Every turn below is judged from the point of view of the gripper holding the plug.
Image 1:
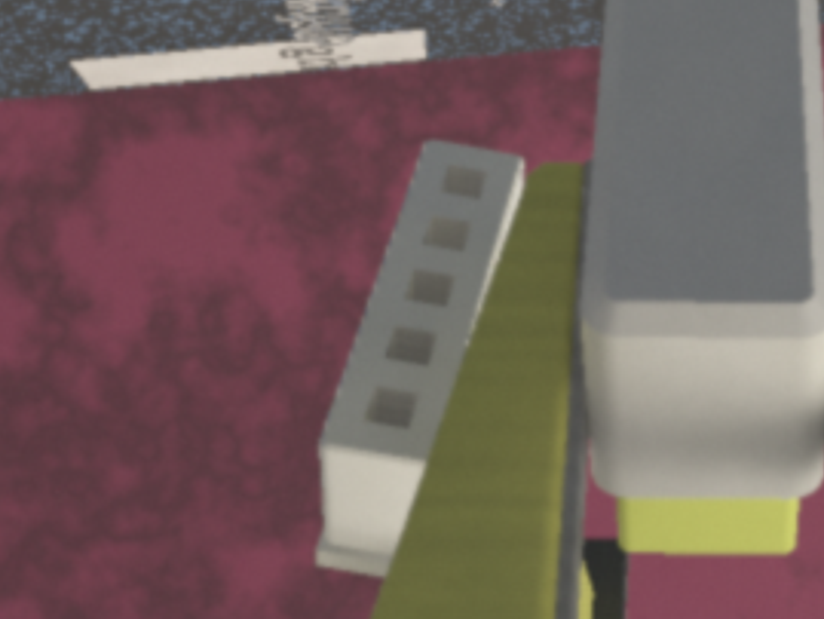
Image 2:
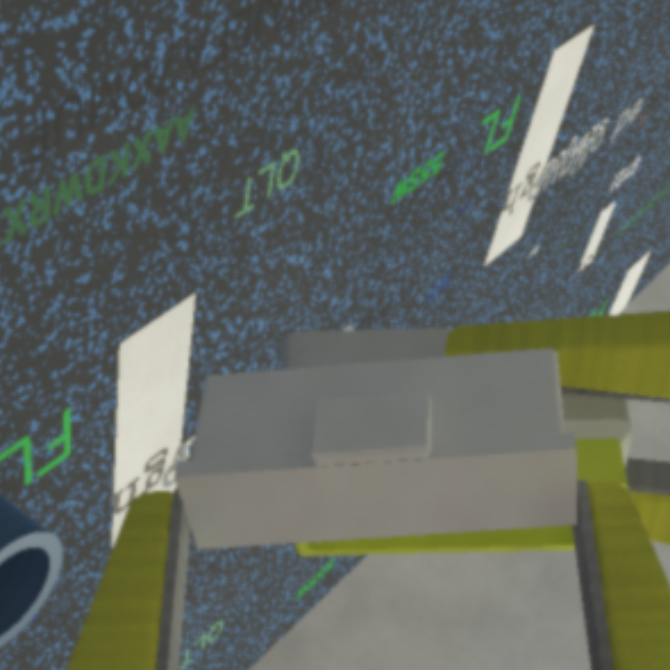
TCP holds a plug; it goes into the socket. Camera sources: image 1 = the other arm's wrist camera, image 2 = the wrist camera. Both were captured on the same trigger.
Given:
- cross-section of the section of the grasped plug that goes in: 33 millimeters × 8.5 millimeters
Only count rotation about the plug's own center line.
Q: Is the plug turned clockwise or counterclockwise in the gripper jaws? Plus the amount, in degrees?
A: Counterclockwise, 6°
